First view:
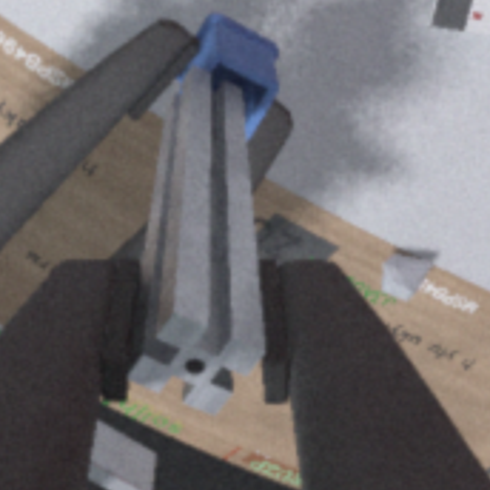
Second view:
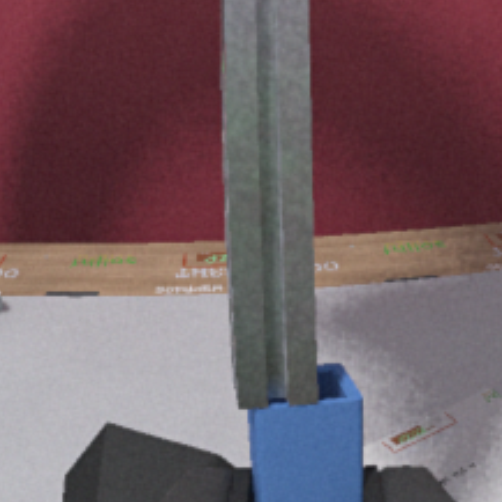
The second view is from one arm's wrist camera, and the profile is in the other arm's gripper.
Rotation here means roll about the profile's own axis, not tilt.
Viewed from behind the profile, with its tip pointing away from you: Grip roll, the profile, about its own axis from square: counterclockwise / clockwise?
Clockwise
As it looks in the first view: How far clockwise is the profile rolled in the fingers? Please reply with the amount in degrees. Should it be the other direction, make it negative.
30
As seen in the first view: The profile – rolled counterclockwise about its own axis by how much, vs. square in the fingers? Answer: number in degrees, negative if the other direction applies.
-30
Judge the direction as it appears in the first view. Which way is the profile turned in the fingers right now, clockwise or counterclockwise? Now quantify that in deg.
30° clockwise
